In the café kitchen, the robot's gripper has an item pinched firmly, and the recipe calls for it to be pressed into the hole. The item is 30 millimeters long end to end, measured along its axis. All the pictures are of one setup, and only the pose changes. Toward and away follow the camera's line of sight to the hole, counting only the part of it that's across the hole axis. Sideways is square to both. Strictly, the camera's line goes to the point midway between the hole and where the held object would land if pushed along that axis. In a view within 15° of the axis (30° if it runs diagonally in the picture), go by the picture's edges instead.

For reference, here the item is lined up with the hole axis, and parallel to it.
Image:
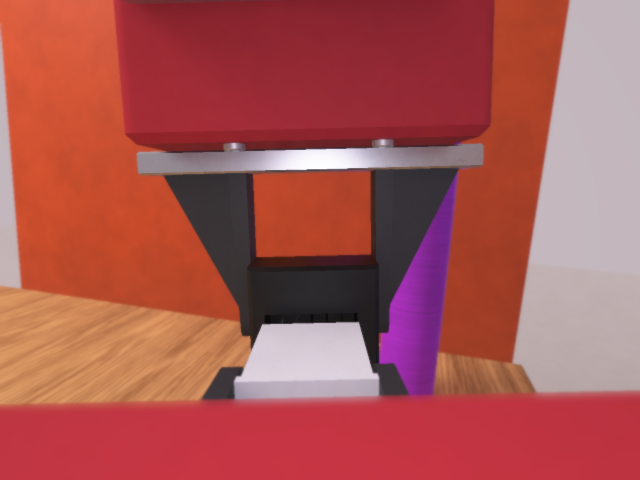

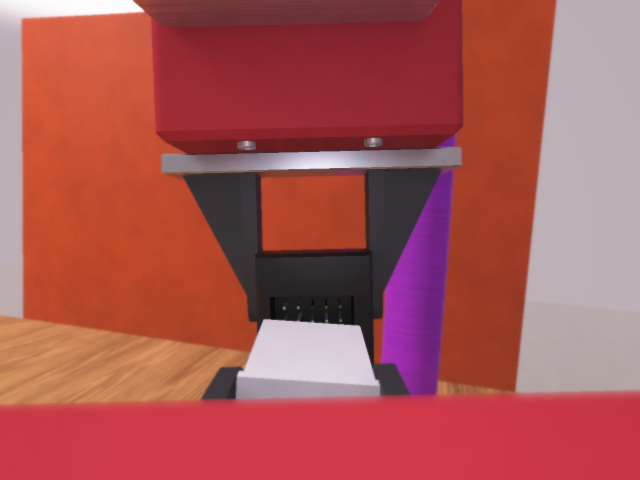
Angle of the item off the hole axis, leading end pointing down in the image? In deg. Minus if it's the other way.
-6

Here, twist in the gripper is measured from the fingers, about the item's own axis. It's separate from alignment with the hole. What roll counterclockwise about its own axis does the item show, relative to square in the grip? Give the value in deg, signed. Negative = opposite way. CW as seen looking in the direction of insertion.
-6

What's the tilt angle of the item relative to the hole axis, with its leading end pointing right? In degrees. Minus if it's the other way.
0

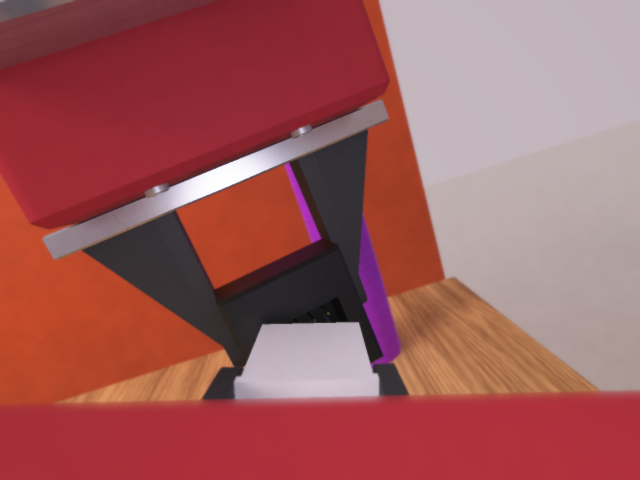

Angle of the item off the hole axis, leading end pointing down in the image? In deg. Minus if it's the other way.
-1

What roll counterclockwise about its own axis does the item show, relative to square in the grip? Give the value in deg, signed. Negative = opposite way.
0

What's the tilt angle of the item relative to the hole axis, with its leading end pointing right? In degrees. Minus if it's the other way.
16

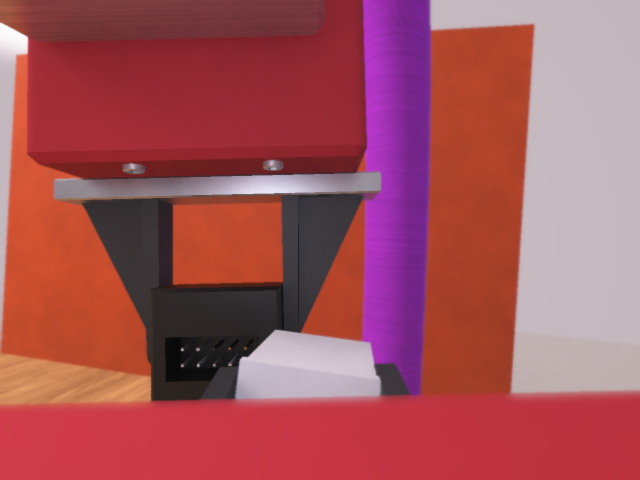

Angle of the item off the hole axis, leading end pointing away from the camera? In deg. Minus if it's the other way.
-2

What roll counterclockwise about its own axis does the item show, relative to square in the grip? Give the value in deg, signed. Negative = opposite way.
-8

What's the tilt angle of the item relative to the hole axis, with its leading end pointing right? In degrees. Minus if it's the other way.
4

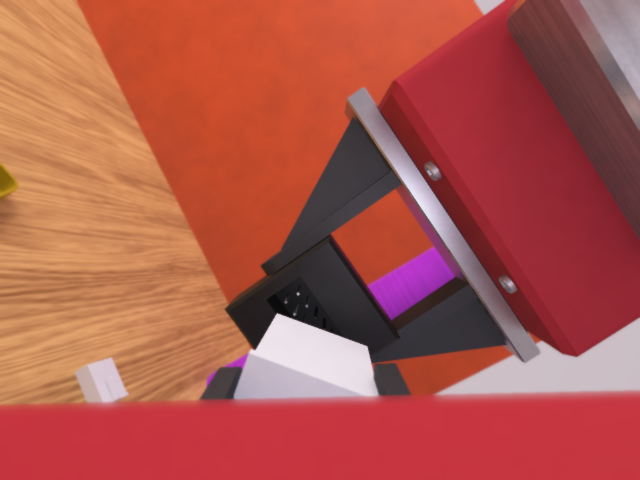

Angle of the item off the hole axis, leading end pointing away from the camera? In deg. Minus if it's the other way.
2

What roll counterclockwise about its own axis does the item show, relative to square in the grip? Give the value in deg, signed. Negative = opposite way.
-21

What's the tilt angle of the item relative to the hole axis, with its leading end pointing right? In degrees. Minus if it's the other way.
2

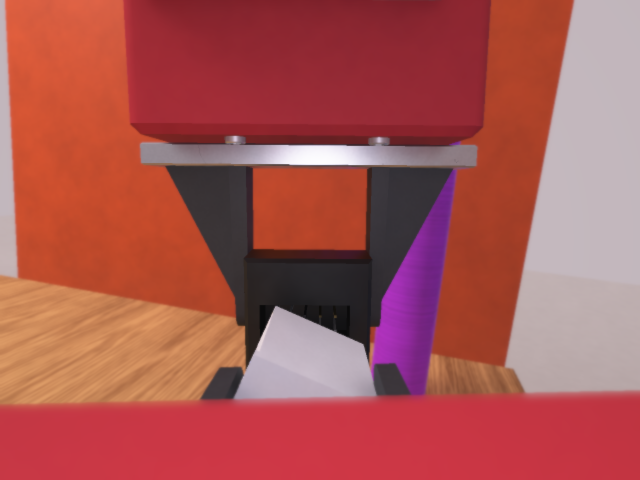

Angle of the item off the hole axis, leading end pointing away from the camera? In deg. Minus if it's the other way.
0

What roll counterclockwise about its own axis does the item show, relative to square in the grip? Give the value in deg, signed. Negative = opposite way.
-26

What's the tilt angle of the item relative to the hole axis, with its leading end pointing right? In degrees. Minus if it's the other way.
0

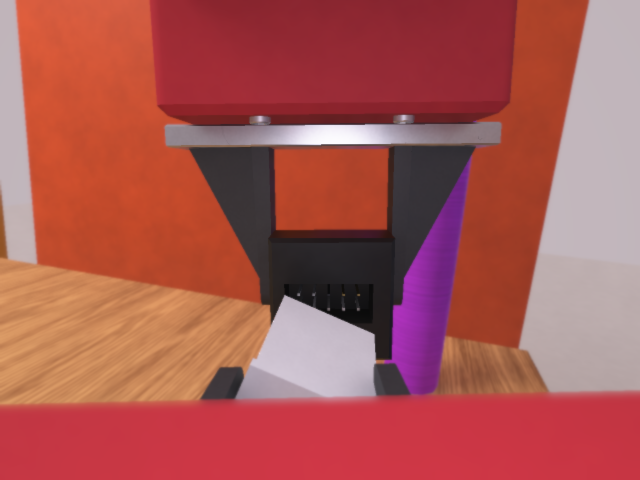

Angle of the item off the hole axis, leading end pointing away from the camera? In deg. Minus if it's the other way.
-7

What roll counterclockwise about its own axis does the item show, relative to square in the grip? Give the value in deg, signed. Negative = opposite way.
-25

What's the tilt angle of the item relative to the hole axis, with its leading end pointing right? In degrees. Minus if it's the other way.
4

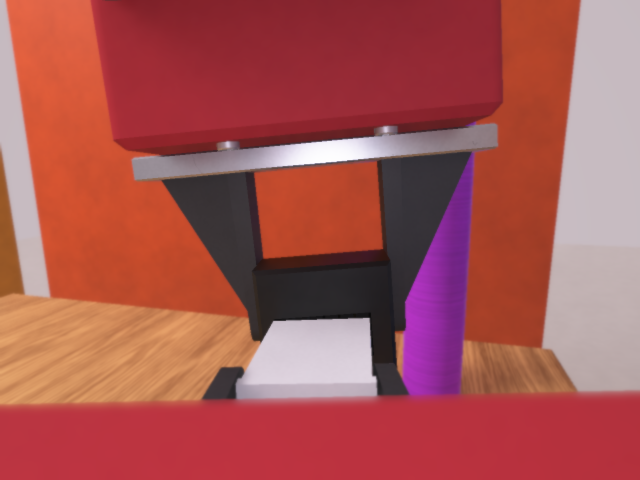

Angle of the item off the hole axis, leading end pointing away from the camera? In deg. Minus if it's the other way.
-2

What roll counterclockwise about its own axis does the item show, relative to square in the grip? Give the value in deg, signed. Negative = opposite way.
3

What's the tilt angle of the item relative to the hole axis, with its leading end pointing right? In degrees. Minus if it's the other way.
4
